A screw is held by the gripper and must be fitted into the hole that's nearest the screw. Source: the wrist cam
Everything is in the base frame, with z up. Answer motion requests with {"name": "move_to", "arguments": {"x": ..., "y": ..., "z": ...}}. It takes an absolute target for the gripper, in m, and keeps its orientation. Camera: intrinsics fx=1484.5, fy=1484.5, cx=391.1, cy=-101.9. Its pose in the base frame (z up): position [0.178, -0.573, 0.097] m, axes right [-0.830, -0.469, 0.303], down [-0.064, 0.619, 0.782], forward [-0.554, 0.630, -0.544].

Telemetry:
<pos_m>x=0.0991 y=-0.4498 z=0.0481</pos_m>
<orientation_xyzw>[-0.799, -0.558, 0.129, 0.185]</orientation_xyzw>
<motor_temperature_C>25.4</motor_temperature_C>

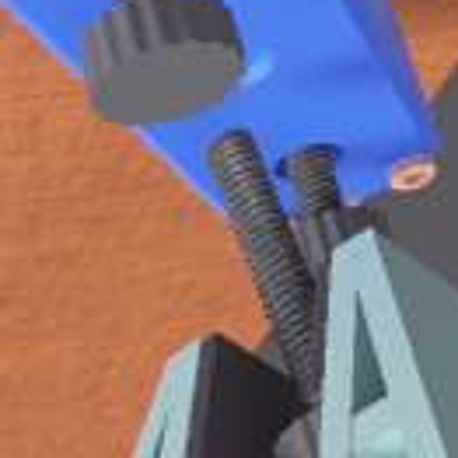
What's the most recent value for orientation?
[-0.799, -0.558, 0.129, 0.185]
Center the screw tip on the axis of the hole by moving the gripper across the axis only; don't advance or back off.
{"name": "move_to", "arguments": {"x": 0.0976, "y": -0.4529, "z": 0.0481}}
